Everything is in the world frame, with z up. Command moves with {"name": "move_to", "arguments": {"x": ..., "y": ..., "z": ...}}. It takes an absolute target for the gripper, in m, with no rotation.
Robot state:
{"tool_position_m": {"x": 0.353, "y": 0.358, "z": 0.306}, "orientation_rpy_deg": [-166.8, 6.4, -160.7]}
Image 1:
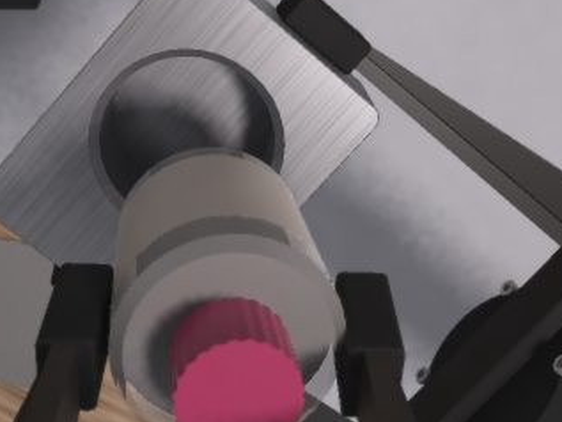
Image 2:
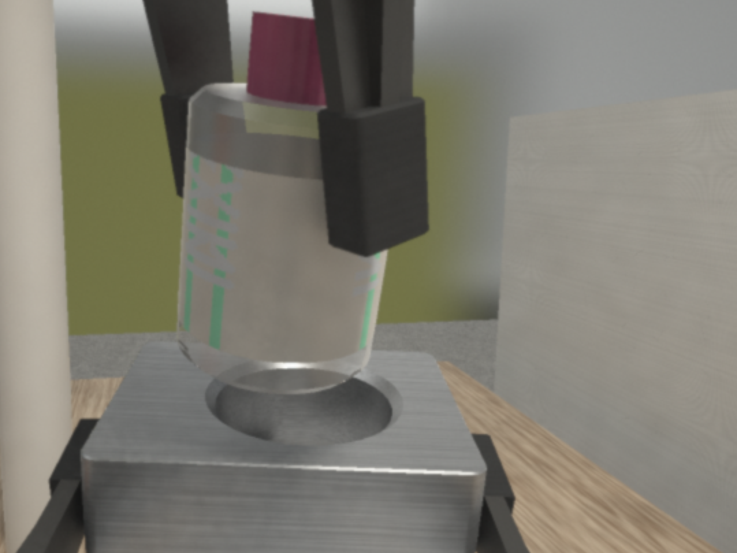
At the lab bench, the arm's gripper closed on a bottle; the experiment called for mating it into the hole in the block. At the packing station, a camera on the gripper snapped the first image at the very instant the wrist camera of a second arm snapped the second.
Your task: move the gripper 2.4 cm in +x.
{"name": "move_to", "arguments": {"x": 0.377, "y": 0.358, "z": 0.306}}

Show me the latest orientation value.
[-166.8, 6.4, -160.7]
